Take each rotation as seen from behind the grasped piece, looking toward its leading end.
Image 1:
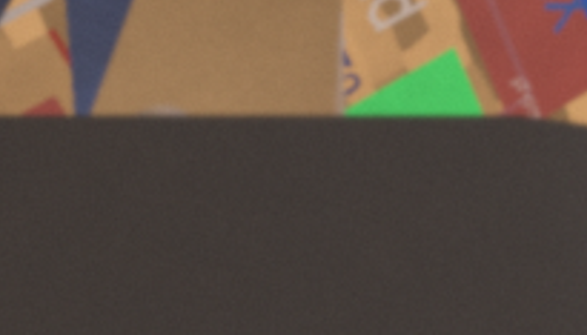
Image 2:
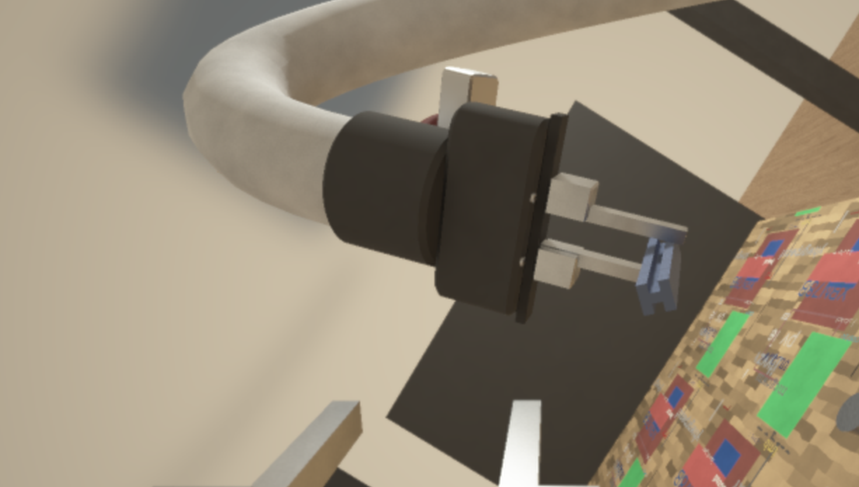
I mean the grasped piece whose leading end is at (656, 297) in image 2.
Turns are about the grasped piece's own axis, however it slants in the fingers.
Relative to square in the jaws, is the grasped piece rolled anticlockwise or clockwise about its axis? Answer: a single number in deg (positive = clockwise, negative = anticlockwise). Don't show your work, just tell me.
+29

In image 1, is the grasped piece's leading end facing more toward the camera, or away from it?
Away

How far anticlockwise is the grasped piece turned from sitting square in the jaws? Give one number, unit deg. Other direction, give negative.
-29
